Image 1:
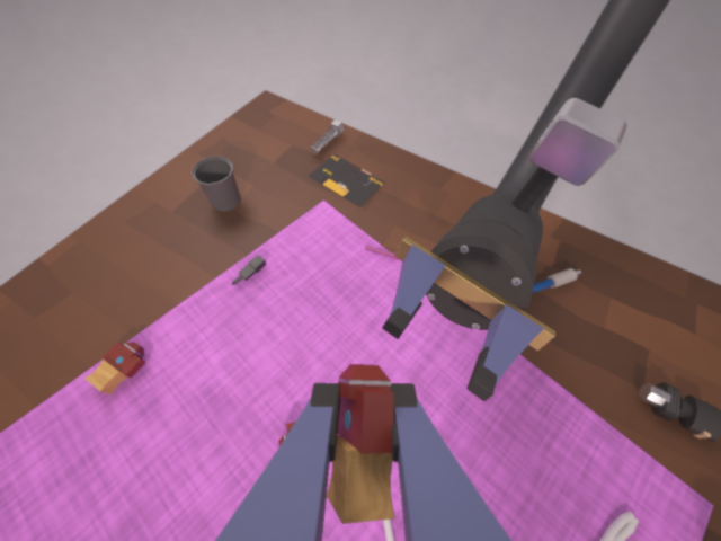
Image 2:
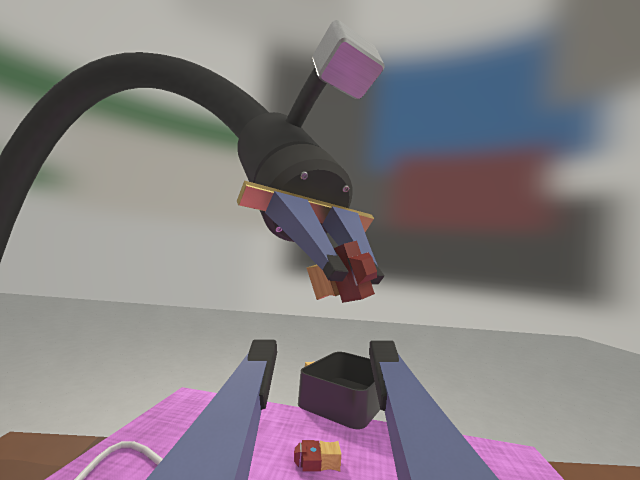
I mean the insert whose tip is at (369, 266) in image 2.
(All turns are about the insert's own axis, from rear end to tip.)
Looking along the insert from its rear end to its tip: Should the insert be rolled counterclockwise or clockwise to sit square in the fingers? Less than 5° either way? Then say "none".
Counterclockwise

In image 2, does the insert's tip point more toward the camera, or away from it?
Toward
